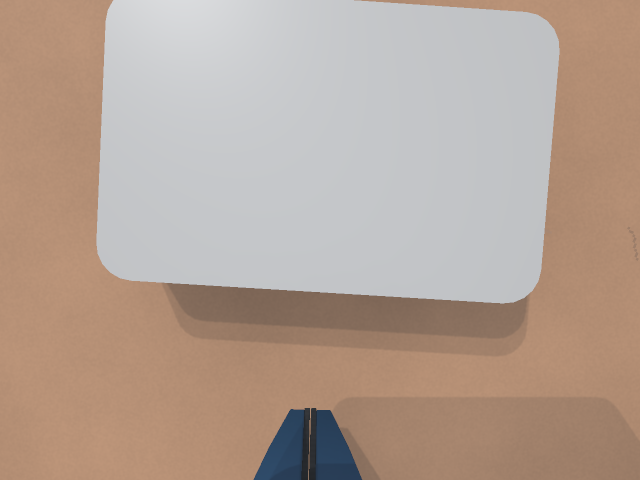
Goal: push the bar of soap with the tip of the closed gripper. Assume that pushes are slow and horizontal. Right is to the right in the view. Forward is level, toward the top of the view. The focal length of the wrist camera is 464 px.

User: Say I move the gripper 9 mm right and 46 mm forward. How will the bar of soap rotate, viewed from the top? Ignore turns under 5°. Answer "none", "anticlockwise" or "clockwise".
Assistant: anticlockwise
